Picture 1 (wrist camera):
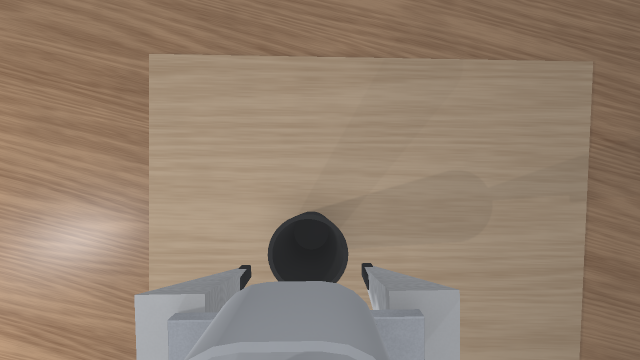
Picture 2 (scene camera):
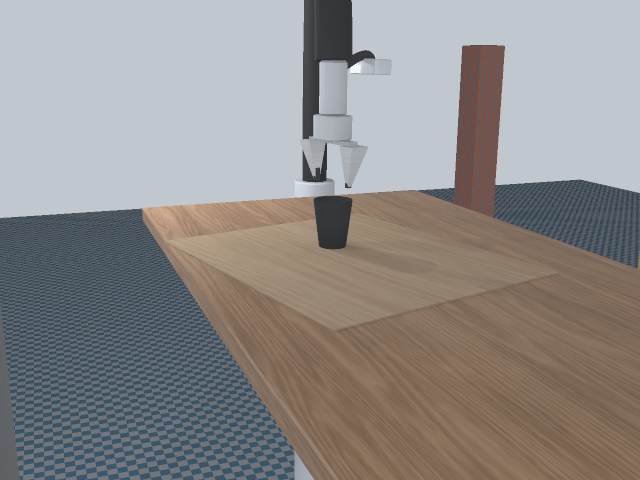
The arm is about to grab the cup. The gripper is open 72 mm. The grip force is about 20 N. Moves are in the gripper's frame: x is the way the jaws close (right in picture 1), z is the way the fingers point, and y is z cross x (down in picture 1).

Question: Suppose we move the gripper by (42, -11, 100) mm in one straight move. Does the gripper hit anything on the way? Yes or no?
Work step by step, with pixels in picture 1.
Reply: Path of the gripper's tip: (306, 270) to (351, 222)
Height above the table: 98 mm to -2 mm
After 27 mm, a finger hits the cup at (268, 249).
Answer: Yes
